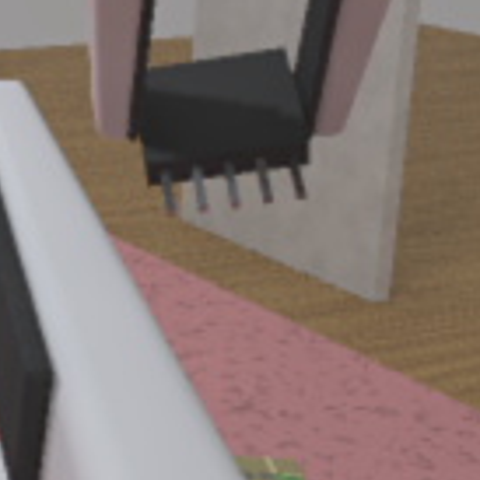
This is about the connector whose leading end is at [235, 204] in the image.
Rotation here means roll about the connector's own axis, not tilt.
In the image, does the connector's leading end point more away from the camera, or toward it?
toward
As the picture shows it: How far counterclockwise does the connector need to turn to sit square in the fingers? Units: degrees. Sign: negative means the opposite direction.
-11.6
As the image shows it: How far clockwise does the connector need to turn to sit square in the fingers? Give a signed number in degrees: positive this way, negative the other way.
+11.6
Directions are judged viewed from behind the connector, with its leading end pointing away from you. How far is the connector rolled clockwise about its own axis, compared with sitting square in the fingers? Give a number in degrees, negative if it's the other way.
+11.6
